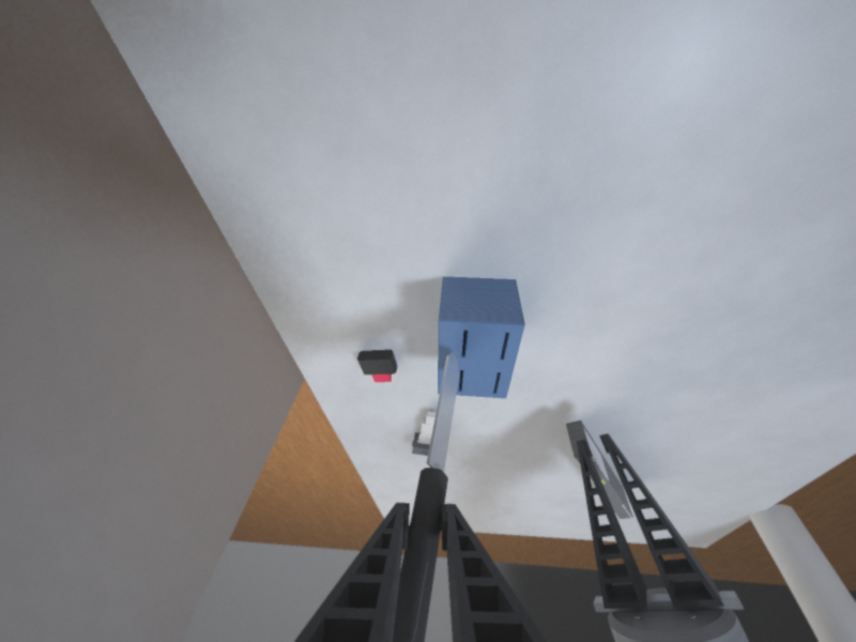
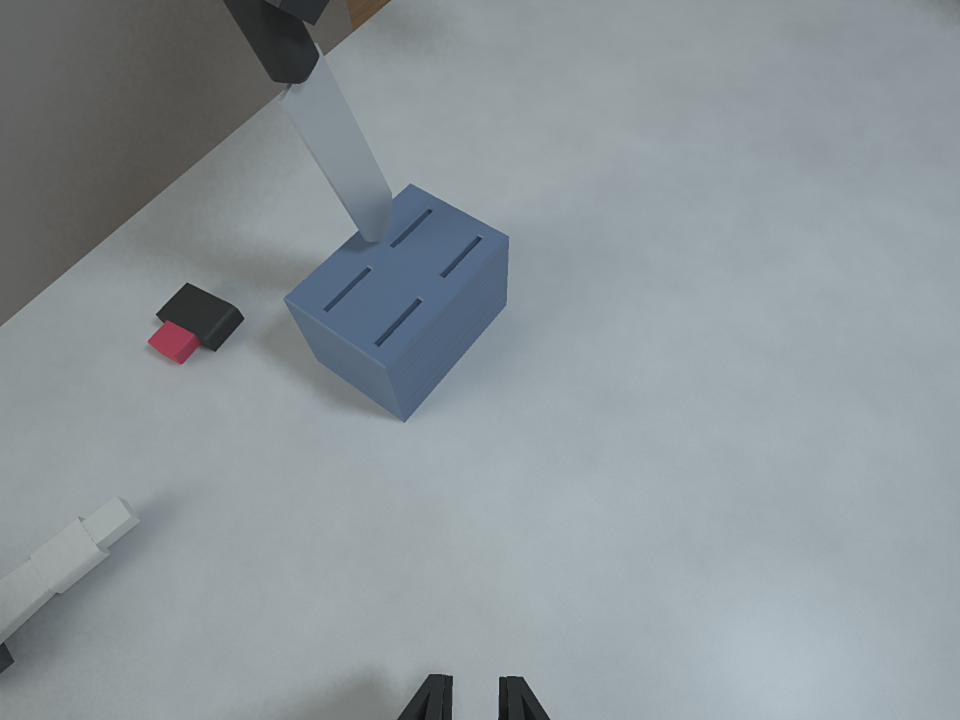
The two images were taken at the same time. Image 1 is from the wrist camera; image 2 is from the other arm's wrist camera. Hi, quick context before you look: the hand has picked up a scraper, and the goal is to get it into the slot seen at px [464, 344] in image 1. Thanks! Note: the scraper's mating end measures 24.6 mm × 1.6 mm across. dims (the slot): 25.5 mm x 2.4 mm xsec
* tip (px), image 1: (455, 356)
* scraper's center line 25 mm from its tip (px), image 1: (449, 389)
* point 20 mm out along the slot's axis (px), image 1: (464, 367)
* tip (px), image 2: (386, 229)
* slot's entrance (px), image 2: (411, 226)
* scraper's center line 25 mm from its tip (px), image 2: (362, 187)
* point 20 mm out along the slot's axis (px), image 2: (404, 191)
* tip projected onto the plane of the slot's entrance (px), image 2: (387, 233)
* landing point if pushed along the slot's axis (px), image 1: (455, 353)

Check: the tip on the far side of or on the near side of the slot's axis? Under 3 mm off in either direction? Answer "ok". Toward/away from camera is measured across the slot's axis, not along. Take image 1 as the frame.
far side

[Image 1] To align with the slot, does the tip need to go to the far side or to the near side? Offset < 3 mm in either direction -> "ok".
near side

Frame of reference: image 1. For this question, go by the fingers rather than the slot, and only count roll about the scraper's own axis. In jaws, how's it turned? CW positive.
-20°

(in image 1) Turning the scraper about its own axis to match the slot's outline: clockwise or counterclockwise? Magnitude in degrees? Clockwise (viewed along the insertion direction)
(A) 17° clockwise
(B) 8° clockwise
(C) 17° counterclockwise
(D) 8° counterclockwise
A

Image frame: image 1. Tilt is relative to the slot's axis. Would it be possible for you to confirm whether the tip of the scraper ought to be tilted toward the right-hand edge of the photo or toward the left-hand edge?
It ought to be tilted toward the left-hand edge.

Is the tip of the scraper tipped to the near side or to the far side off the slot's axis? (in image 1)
near side

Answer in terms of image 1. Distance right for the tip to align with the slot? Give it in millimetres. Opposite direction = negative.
+6
